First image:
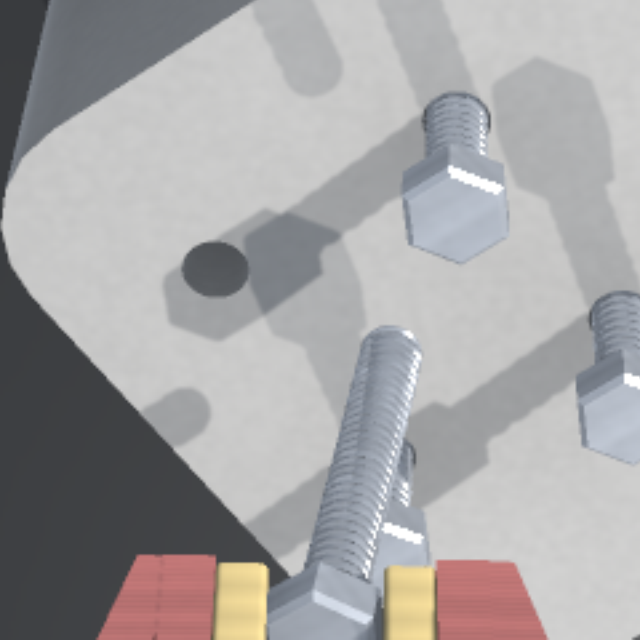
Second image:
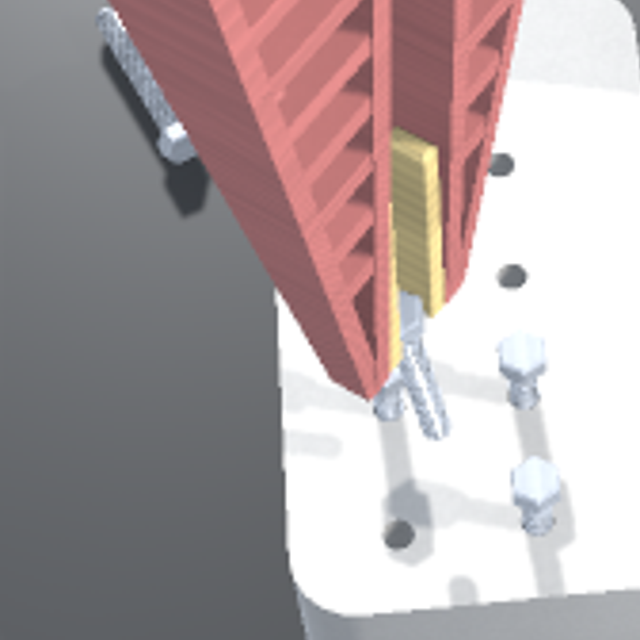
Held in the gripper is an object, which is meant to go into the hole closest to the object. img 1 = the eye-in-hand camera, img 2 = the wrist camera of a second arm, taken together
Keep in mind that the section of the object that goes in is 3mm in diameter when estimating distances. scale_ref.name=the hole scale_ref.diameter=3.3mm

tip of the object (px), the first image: (392, 350)
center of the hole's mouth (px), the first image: (215, 269)
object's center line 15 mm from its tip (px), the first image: (348, 531)
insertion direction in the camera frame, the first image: [0.04, -0.46, 0.89]
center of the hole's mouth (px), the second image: (398, 534)
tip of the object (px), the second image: (437, 427)
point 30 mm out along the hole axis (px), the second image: (375, 377)
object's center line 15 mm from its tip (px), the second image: (411, 355)
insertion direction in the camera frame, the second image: [0.00, 0.54, 0.84]
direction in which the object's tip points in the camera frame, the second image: [0.10, 0.49, 0.87]
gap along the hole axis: 7 mm
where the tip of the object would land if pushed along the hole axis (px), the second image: (441, 464)
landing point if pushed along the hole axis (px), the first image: (395, 263)
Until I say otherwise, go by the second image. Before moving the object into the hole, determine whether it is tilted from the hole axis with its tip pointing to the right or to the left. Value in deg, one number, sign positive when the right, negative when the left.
7
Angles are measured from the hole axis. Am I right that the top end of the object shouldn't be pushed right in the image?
No
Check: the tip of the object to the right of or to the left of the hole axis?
right
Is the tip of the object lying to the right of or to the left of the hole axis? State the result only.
right
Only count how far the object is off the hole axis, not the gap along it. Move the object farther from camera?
No
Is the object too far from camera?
Yes
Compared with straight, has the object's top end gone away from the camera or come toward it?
Toward
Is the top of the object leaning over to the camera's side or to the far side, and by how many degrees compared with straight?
To the camera's side, 2 degrees.
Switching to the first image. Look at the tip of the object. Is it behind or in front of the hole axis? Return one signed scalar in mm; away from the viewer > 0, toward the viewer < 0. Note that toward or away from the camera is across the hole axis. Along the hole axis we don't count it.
-1
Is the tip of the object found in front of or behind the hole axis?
in front
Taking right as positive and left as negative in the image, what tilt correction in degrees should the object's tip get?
-6°
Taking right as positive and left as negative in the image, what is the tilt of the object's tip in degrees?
6°
